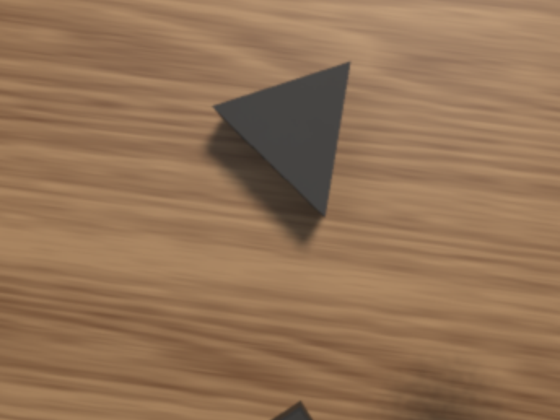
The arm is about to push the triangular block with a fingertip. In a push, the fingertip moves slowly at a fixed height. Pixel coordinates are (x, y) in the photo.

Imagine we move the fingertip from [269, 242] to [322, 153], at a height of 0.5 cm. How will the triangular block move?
It slides, and turns counterclockwise by about 25° (seen from above).
